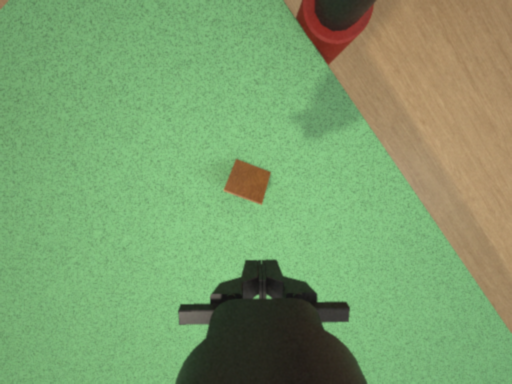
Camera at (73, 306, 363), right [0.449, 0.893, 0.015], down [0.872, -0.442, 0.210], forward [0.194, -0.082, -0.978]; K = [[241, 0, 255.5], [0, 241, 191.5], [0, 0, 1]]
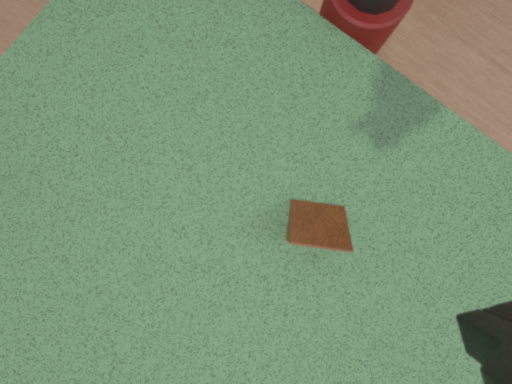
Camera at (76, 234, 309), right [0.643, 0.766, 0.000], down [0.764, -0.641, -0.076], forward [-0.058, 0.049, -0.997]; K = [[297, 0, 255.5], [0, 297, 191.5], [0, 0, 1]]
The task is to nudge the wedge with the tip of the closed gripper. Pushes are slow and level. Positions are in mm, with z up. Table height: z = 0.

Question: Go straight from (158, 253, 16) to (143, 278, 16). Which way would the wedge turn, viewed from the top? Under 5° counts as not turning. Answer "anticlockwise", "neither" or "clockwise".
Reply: anticlockwise
